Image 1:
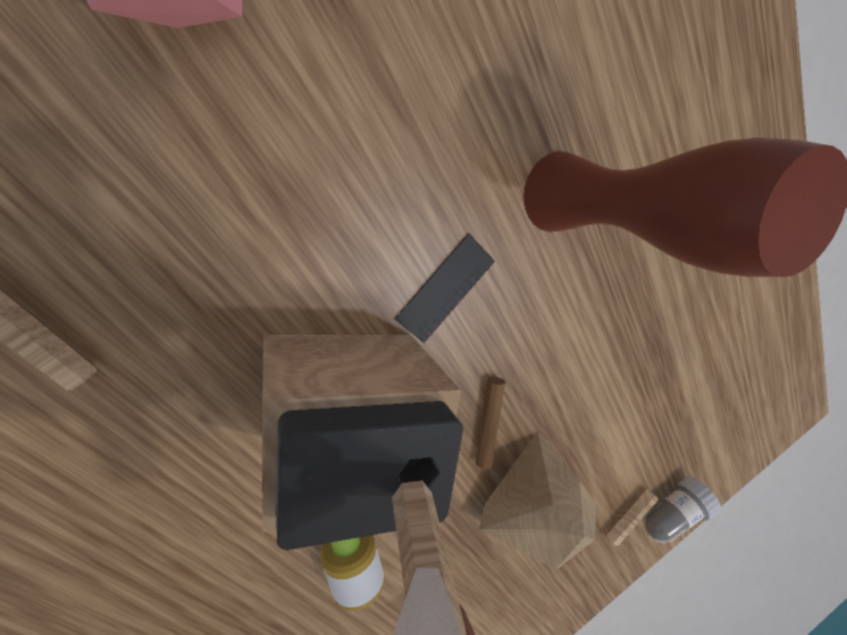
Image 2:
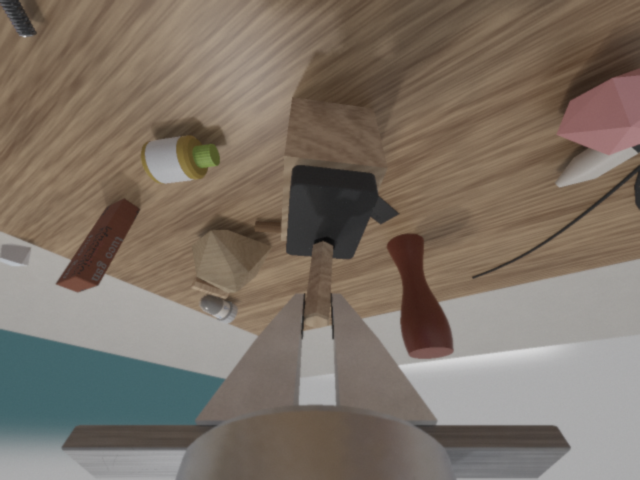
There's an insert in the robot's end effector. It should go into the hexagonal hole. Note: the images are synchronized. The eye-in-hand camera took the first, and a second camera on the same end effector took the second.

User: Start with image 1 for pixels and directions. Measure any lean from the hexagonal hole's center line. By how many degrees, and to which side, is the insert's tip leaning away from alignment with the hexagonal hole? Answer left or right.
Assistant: 11 degrees, right
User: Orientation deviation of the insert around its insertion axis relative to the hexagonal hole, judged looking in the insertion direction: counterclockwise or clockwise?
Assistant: counterclockwise
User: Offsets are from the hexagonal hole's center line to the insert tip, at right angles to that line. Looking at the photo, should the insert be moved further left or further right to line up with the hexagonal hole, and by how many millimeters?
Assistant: Further right, 5 mm
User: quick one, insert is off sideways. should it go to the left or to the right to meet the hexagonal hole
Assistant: to the right
